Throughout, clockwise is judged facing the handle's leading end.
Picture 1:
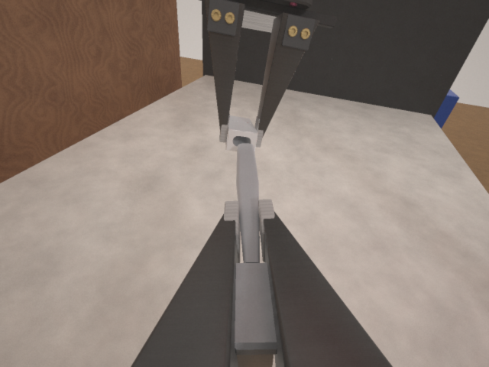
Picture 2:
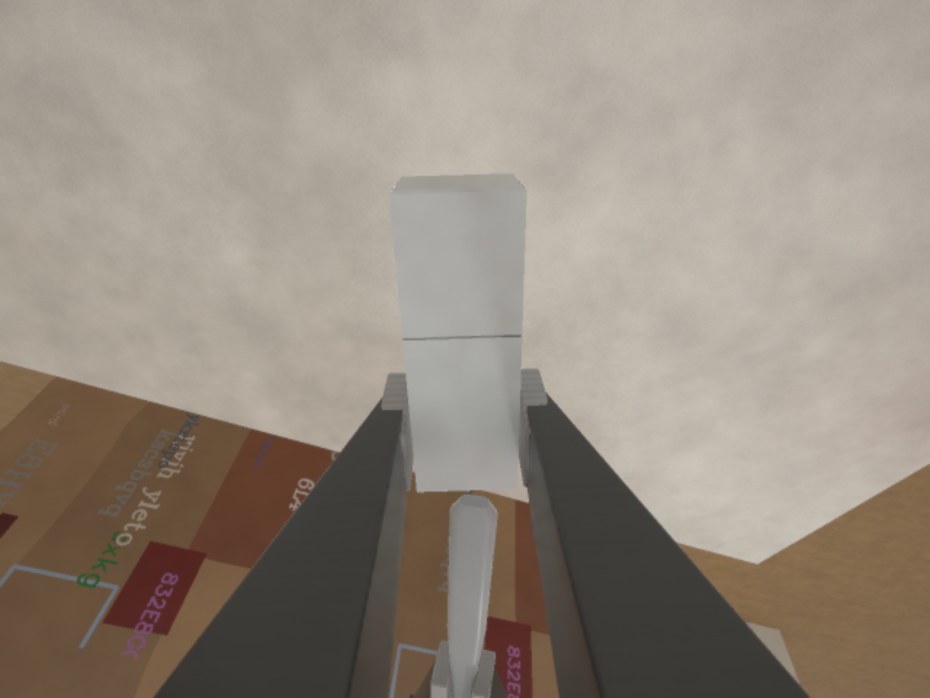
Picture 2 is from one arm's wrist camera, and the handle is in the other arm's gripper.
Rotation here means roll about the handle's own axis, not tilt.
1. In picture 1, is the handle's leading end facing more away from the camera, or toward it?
Away
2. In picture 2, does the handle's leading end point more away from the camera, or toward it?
Toward
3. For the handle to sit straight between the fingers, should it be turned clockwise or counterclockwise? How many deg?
4° clockwise
